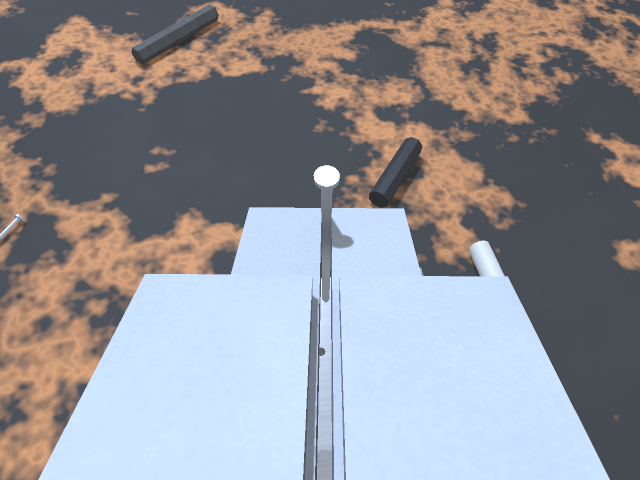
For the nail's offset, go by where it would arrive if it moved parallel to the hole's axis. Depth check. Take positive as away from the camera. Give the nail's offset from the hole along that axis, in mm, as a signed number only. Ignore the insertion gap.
+7.3
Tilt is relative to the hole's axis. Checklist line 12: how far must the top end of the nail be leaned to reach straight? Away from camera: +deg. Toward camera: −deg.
5°
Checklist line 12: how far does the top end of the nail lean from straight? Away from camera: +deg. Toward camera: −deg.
-5°
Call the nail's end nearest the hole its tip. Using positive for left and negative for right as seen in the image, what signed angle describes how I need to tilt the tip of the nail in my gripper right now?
2°
